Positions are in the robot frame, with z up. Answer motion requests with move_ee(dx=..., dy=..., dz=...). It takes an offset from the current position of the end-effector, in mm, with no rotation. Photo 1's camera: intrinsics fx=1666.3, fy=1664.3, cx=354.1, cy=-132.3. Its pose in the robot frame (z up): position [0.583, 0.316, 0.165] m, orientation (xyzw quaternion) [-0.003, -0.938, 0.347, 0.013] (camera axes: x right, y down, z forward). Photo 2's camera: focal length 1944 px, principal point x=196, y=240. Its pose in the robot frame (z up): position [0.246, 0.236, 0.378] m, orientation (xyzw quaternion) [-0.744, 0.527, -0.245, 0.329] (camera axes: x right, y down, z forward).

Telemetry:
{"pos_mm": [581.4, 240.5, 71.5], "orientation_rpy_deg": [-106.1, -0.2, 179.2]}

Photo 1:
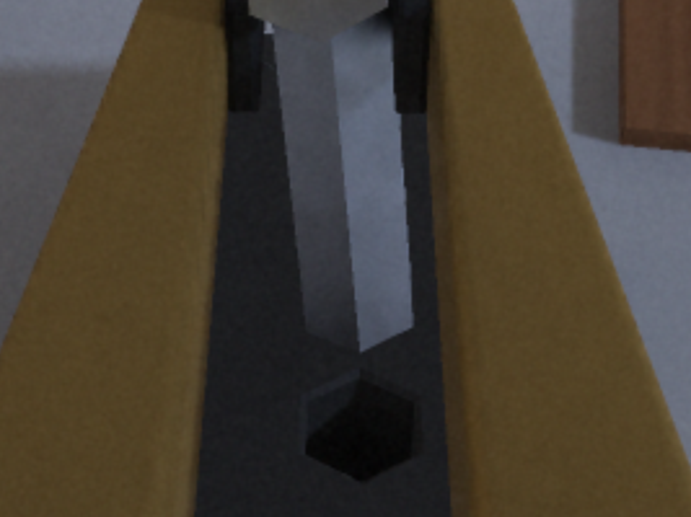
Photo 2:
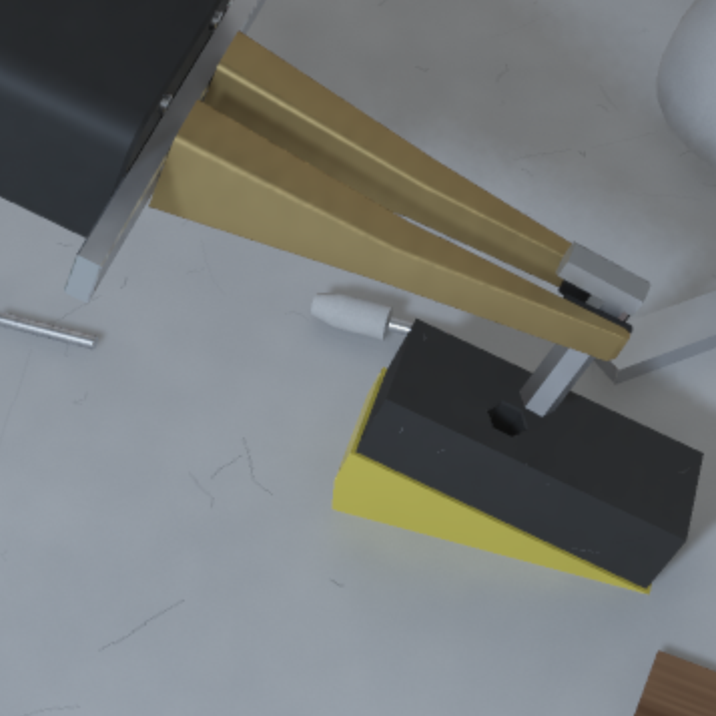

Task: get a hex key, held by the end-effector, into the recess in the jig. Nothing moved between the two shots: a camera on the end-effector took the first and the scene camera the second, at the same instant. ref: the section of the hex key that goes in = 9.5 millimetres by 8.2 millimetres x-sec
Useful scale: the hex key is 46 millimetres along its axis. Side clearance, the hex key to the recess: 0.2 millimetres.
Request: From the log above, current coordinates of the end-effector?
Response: [581.4, 240.5, 71.5]

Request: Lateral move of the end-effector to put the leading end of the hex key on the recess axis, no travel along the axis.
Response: move_ee(dx=-0.1, dy=3.4, dz=1.0)
